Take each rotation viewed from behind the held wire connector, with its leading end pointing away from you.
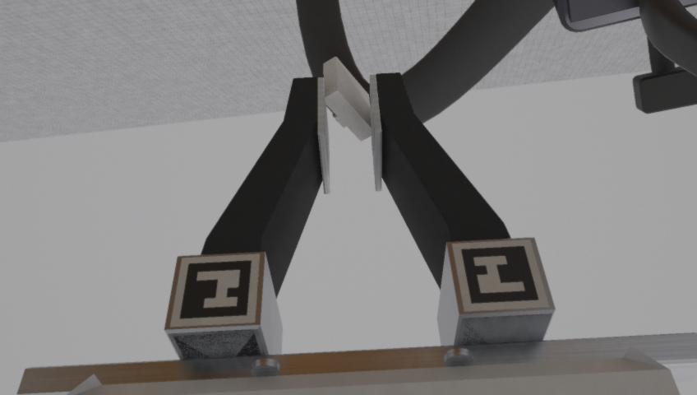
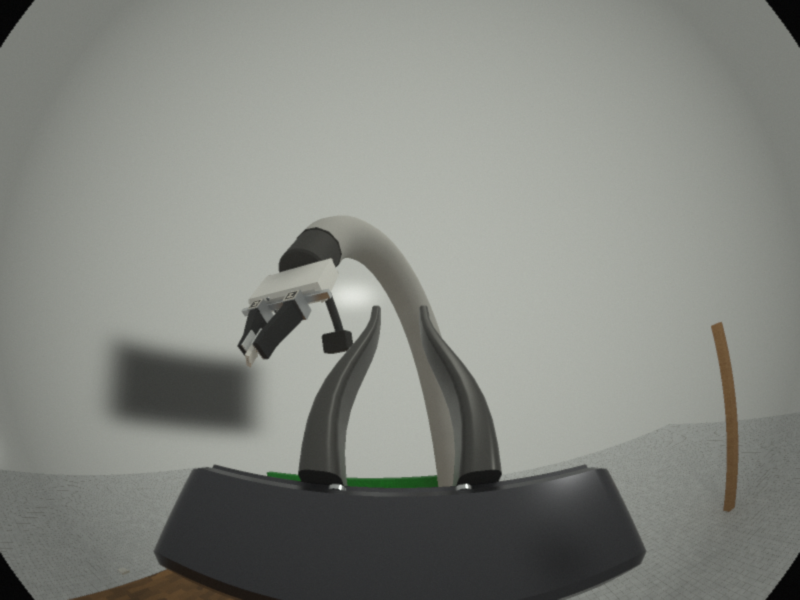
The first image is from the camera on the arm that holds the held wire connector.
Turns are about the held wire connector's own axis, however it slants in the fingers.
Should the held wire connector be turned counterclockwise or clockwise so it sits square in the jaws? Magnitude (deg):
clockwise, 31.9°
